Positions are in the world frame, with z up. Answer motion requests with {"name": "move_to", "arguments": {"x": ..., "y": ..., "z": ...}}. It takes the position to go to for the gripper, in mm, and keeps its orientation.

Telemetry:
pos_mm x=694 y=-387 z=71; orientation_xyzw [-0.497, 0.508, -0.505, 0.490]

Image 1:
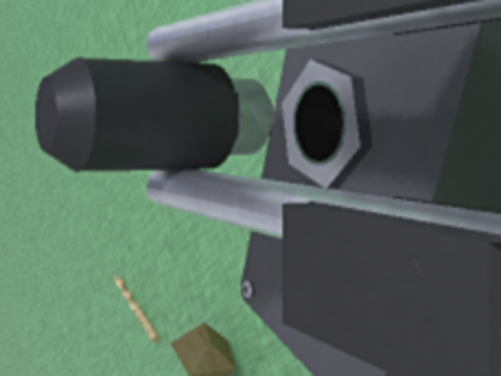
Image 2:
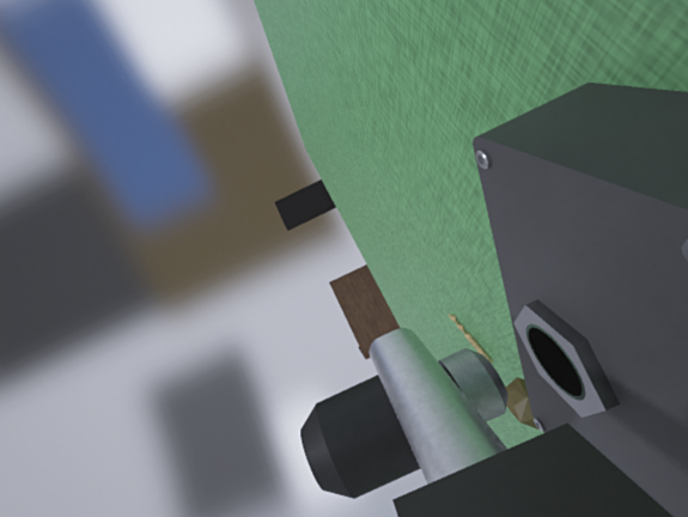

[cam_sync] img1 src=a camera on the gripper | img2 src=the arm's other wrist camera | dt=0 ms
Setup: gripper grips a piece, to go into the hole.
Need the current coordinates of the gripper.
x=694 y=-387 z=71
